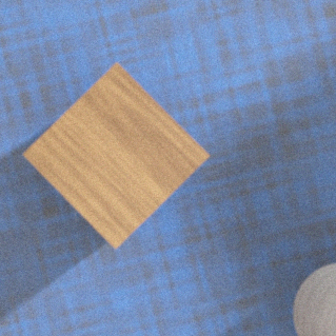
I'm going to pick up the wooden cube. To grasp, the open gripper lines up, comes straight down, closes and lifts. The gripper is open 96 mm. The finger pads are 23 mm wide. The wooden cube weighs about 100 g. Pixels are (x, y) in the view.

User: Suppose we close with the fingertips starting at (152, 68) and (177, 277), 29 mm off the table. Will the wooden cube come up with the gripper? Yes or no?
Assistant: No
